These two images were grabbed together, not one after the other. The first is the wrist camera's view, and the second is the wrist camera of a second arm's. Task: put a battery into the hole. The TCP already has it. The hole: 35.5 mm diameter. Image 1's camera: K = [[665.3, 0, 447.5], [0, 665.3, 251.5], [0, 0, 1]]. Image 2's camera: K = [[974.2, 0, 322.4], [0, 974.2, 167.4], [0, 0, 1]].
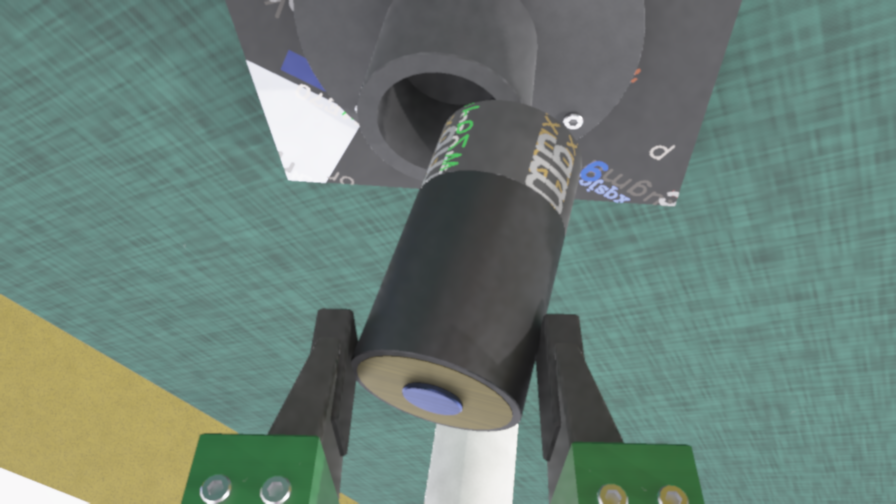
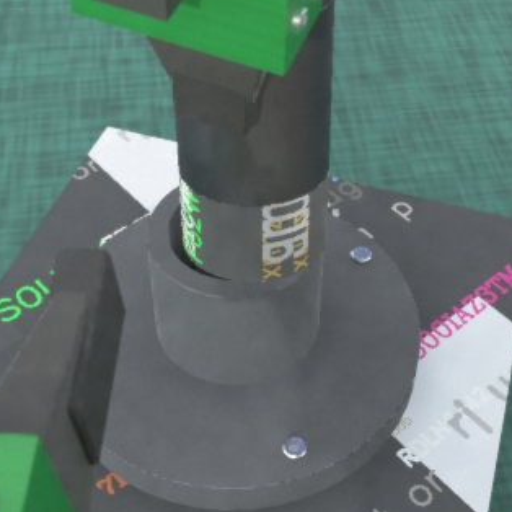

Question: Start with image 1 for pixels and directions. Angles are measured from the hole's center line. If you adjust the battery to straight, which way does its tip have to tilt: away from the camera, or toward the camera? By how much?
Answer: Away from the camera, 5 degrees
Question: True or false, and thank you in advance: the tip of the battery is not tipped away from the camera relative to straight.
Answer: True
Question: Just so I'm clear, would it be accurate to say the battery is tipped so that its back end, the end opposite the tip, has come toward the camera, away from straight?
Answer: No
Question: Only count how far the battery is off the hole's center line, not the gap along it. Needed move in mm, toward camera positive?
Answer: -14.8 mm
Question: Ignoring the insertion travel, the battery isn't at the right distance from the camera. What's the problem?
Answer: It's too close to the camera.
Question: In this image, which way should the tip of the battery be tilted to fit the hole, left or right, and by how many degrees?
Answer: Left, 8 degrees
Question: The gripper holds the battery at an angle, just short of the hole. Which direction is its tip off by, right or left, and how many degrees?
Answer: Right, 8 degrees
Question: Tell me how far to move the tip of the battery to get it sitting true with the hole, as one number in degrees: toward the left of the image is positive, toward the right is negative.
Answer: 8°
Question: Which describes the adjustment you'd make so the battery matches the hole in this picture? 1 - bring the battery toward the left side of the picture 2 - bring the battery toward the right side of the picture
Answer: 1
